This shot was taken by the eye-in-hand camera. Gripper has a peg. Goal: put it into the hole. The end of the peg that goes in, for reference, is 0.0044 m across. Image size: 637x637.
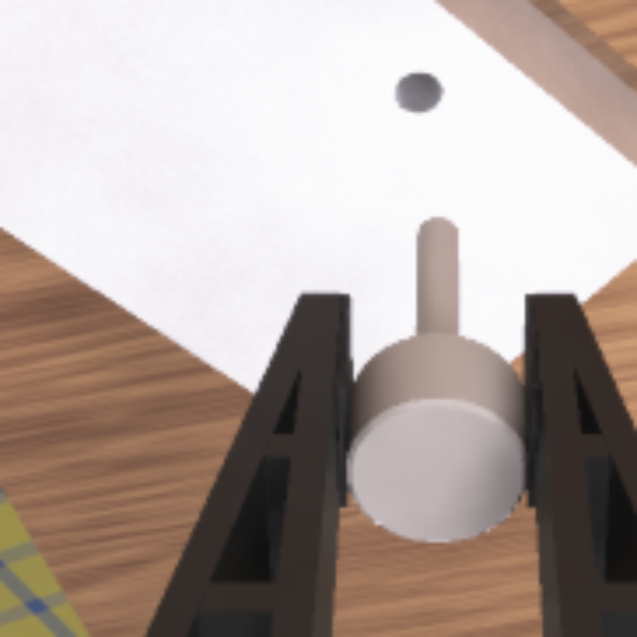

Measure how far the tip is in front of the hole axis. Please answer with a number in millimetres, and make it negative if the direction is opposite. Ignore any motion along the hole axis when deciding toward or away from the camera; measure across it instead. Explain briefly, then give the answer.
Tip at (438, 234), hole at (418, 93)
Gap along the axis ≈ 26.9 mm
Pushed straight in, it lands at (418, 98)
Its miss has a component of 4.5 px away from the viewer
Scale that way ≈ 7.31 px/mm
Offset = 4.5 / 7.31 = 0.6 mm
=> -0.6

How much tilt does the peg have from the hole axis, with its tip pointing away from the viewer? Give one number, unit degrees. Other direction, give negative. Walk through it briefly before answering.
If it were straight, the peg would be seen about 36° from end-on
It's seen about 32° from end-on
Its tail end leans 36 - 32 = 4° toward the viewer, so its tip points away from the viewer
=> 4

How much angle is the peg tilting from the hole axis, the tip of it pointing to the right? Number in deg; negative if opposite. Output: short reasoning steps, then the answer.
Tip at (438, 234)
30 mm back along its center line: (437, 407)
If it were straight, that would be at (465, 424)
The difference has a component of 25.2 px to the left
At about 10.82 px/mm, that's 25.2 / 10.82 = 2.3 mm
Its tail end leans asin(2.3 / 30) = 4° that way, so its tip points to the right
=> 4
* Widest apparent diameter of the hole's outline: 48 px
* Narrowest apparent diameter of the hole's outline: 41 px
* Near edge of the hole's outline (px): (415, 73)
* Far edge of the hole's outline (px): (421, 113)
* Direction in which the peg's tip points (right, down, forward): [0.00, -0.53, 0.85]
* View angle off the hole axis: 32 degrees
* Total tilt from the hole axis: 6 degrees
